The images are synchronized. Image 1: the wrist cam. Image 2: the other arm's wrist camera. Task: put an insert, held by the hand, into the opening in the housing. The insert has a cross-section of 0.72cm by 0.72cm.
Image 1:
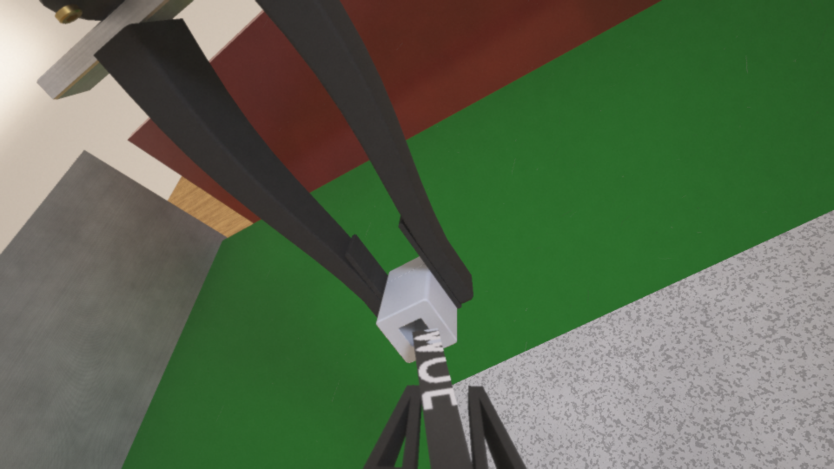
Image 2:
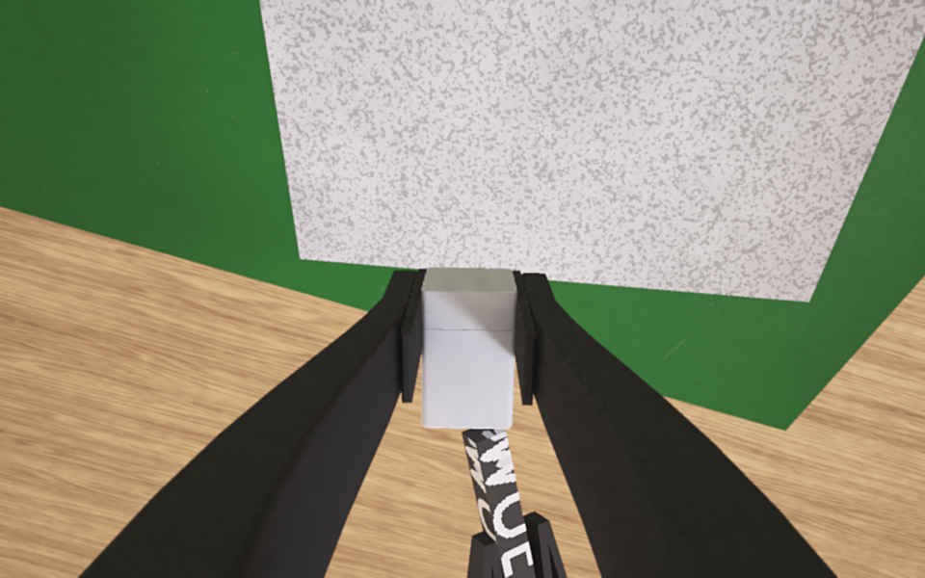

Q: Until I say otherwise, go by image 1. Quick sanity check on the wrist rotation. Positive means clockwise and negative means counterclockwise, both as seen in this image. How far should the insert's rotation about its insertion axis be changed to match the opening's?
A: -25.4°
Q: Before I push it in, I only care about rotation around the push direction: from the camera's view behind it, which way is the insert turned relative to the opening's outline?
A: Clockwise
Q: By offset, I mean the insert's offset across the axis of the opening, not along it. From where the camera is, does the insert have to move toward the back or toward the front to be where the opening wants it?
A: back
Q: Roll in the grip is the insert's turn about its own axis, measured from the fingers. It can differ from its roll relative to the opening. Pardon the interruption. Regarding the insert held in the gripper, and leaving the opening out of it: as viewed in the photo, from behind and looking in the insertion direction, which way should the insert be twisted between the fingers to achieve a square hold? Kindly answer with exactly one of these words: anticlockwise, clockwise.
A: clockwise
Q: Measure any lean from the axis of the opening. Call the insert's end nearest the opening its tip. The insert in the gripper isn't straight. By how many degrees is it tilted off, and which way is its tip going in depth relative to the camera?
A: 9.9°, tip away from the camera
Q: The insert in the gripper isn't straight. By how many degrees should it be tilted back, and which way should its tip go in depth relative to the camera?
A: 9.9°, tip toward the camera
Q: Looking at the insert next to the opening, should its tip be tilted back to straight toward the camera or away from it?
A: Its tip should be tilted back toward the camera.
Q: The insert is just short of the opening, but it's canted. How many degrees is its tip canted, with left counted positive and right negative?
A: +8.1°
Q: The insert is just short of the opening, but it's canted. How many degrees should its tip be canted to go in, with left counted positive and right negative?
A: -8.1°
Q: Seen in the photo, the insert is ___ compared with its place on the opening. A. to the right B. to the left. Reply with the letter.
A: A
